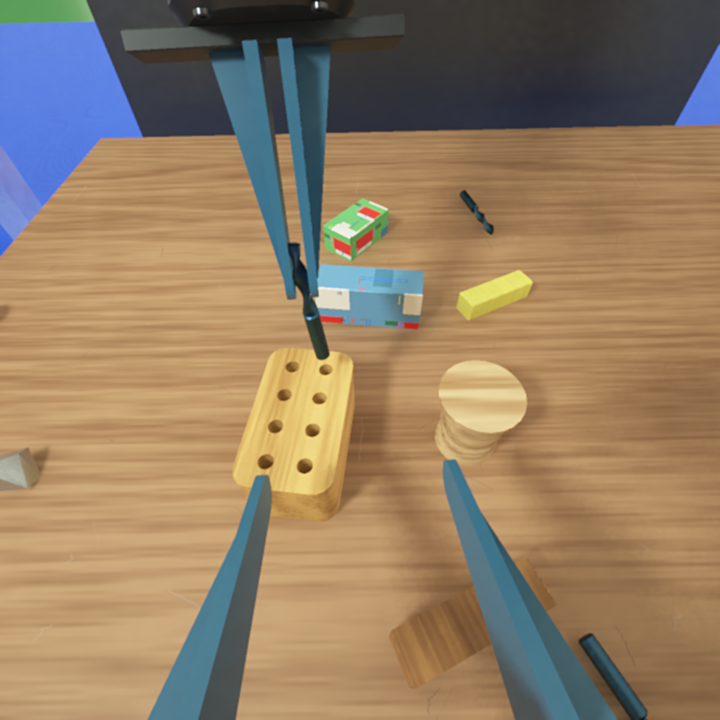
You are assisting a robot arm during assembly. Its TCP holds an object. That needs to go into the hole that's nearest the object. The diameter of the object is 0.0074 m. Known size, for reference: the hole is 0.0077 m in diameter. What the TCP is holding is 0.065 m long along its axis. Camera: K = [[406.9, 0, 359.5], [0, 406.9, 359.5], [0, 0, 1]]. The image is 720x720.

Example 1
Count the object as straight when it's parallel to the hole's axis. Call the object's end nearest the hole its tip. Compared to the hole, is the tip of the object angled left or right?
Right.
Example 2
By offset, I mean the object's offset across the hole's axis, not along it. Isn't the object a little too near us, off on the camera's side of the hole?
Yes
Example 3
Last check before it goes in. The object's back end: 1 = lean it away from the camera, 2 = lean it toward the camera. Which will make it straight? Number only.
2
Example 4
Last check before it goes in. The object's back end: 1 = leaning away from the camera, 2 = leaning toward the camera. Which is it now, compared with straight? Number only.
1
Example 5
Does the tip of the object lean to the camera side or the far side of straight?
It leans to the camera side, by 5°.
